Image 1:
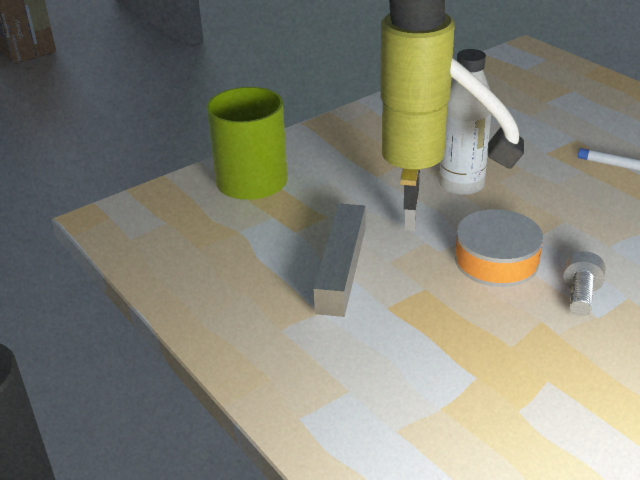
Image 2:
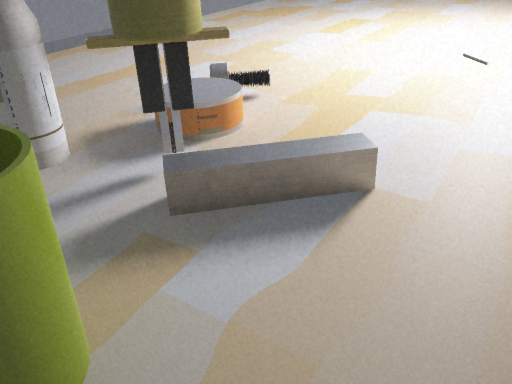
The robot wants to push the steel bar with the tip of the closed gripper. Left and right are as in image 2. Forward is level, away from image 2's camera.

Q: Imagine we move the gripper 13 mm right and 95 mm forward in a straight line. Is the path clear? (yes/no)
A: no
